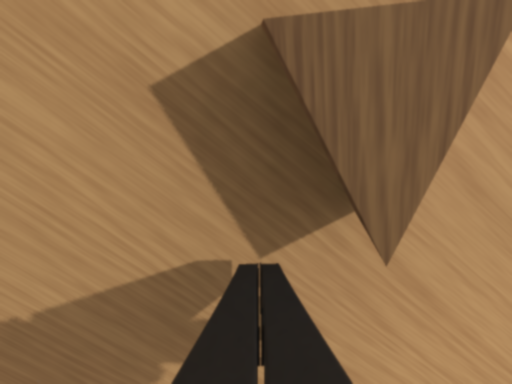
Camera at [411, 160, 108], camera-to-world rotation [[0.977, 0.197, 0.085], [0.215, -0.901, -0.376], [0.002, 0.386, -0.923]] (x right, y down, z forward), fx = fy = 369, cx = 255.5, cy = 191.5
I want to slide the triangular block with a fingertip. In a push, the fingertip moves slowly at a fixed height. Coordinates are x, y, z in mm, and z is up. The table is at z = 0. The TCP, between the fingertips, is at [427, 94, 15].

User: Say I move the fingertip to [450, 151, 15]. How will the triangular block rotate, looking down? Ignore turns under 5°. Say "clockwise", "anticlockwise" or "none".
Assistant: anticlockwise
